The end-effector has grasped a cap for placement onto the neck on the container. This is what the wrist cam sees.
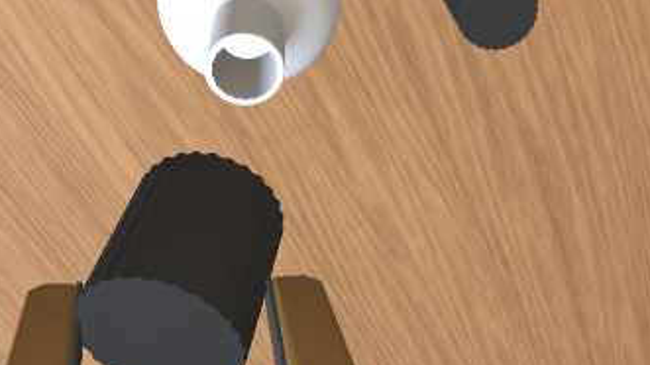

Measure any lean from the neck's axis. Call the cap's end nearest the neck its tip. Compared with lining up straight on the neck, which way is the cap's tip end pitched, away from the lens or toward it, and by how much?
Toward the lens, 4°
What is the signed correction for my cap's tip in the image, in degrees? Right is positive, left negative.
-10°
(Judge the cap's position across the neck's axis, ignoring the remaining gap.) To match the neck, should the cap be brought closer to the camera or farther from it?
Closer
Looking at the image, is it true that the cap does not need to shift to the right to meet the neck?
No
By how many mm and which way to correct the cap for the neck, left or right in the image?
3.7 mm right
